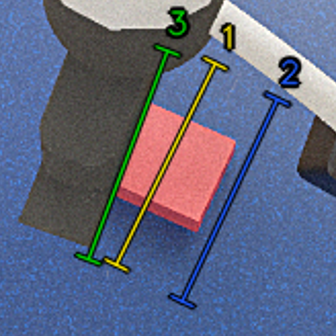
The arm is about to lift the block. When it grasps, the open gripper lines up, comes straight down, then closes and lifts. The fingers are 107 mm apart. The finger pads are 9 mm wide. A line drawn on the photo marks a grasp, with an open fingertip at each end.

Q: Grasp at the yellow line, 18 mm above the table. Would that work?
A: Yes.
